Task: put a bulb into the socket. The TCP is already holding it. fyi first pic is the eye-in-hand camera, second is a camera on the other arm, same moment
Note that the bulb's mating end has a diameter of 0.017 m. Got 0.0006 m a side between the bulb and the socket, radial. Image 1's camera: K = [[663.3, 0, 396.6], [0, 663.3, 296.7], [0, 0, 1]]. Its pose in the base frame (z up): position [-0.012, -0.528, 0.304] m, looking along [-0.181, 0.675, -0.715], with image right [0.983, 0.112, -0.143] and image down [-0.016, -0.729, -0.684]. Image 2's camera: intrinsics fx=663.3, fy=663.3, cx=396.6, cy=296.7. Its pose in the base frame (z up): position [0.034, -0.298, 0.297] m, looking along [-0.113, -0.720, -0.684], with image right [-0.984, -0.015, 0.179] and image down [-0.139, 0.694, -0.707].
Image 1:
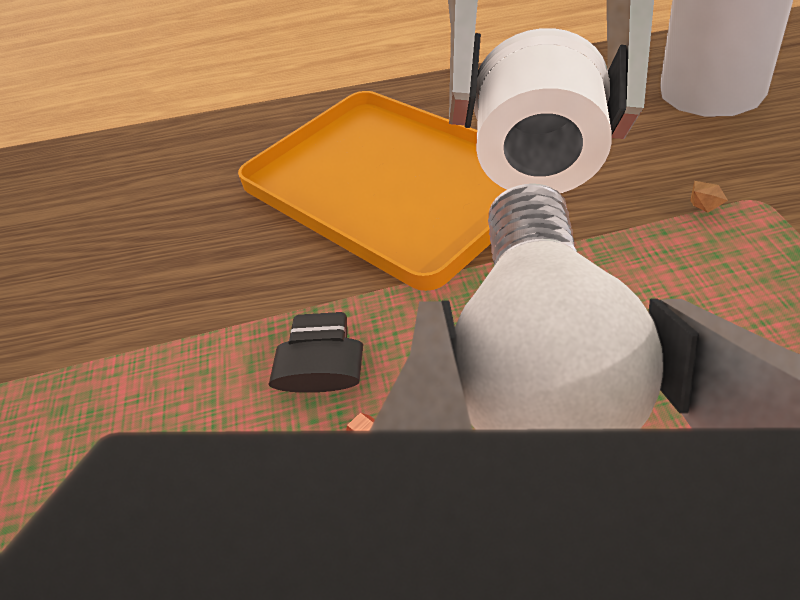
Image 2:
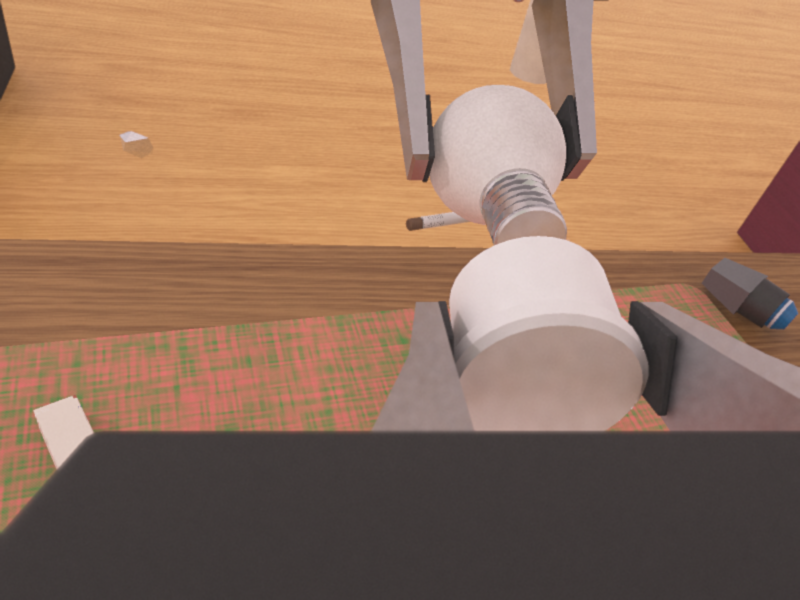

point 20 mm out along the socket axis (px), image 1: [546, 204]
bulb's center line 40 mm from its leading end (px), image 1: [553, 368]
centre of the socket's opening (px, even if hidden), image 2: [527, 300]
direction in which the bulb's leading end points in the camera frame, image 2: [0.10, 0.64, -0.76]
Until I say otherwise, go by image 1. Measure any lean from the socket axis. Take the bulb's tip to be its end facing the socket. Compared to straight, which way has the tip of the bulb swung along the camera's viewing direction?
Toward the camera
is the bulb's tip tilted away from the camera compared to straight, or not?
no
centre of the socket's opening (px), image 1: [542, 146]
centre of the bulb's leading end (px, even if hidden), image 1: [526, 210]
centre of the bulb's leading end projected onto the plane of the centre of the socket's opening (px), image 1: [524, 147]
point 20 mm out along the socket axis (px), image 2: [514, 240]
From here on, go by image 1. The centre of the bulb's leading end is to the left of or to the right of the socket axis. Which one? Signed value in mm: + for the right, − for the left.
-4.2
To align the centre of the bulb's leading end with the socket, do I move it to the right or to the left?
right
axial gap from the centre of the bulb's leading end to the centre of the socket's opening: 21.7 mm
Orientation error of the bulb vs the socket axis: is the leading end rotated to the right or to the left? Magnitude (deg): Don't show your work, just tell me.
left, 6°
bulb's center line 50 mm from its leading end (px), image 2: [486, 137]
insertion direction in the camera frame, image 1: [0.10, -0.77, 0.63]
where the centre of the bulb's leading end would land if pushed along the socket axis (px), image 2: [547, 303]
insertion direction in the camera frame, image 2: [0.00, 0.65, -0.76]
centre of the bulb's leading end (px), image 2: [531, 239]
